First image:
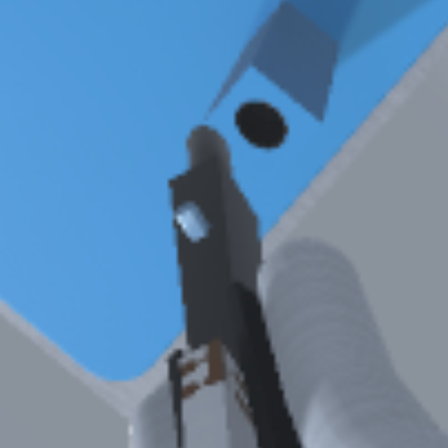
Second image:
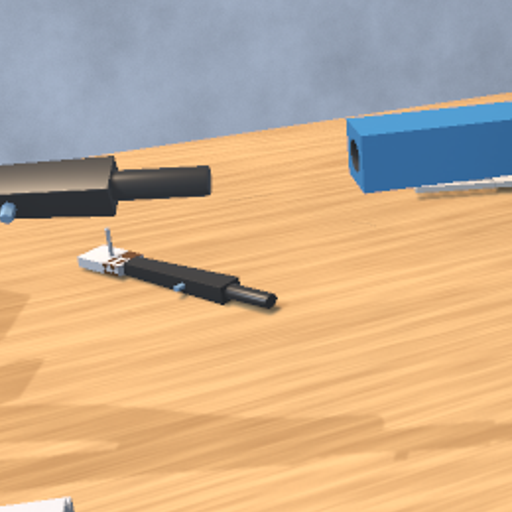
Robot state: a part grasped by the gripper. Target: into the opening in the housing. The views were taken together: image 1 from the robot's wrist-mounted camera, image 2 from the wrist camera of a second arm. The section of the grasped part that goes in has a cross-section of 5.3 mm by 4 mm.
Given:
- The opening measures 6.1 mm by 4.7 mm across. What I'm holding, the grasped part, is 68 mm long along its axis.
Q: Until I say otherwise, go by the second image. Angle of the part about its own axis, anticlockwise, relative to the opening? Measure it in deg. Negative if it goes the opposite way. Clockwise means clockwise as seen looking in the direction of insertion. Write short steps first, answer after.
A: Across its tip, its midline runs from (207, 170) to (211, 190)
Matched to the opening, that would run from (207, 168) to (211, 193)
So it's rolled about 21° clockwise
Final answer: -21
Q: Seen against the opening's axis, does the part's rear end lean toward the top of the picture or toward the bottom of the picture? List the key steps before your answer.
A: Tip at (209, 180)
20 mm back along its center line: (72, 188)
If it were straight, that would be at (68, 197)
The difference has a component of 8.6 px toward the top of the picture
At about 6.95 px/mm, that's 8.6 / 6.95 = 1.2 mm
Its rear end leans asin(1.2 / 20) = 3° that way, so its tip points toward the bottom of the picture
Final answer: up
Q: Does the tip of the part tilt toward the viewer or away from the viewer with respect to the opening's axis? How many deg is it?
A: toward, 11°
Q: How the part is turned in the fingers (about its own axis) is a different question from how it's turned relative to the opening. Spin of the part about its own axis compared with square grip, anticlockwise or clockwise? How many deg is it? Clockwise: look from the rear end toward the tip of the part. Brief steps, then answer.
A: Across its tip, its midline runs from (207, 170) to (211, 190)
Square in the fingers, that would run from (207, 168) to (211, 193)
So it's rolled about 21° clockwise
Final answer: clockwise, 21°
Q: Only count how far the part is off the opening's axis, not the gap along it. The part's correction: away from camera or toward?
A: Away from the camera.
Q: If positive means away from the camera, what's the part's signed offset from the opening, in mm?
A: -4.1 mm
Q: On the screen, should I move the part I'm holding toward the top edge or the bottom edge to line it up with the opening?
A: top
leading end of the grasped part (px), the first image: (208, 148)
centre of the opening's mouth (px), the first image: (261, 124)
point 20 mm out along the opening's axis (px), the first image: (244, 167)
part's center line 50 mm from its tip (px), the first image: (234, 393)
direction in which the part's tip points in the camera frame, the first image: [0.04, -0.32, 0.95]
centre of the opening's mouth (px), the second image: (354, 155)
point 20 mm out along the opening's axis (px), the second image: (227, 170)
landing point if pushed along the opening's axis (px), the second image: (361, 162)
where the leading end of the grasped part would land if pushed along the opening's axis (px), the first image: (231, 101)
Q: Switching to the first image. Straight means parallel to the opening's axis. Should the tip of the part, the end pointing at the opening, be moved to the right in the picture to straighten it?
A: Yes
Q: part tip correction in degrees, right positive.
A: 9
